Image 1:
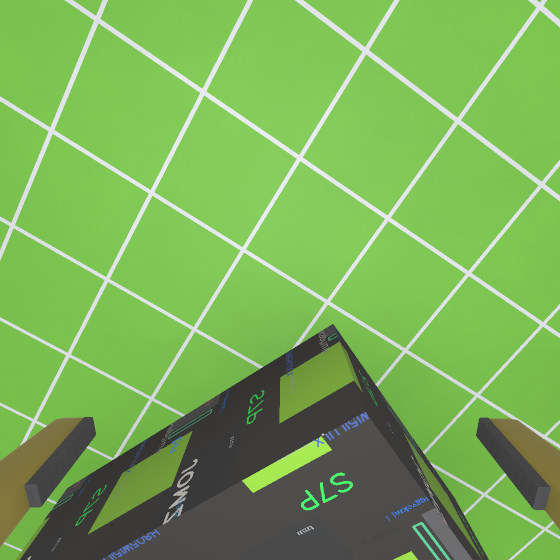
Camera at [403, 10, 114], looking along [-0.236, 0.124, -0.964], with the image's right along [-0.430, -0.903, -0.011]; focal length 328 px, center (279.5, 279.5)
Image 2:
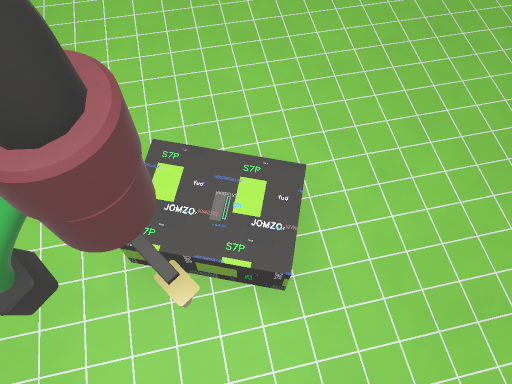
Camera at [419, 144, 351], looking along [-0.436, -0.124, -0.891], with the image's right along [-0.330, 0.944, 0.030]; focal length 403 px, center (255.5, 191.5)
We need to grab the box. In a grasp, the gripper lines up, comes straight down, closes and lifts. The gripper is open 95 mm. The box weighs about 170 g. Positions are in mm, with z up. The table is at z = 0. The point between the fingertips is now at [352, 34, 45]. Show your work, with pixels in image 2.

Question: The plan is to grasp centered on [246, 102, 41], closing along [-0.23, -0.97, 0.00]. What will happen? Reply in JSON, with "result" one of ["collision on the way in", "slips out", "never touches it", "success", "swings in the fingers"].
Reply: Open fingertips: [221, 147] and [312, 199]
Their height above the table: 41 mm
Way in: clear.
The fingers overlap it by 9 mm from their tips.
They meet a corner or a slope.
That's too steep for friction to hold.
Answer: {"result": "slips out"}
